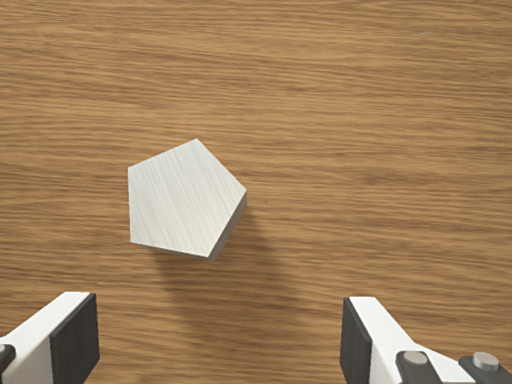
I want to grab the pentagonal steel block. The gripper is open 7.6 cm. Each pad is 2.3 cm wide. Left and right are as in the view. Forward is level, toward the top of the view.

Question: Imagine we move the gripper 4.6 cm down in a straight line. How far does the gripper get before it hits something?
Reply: All the way
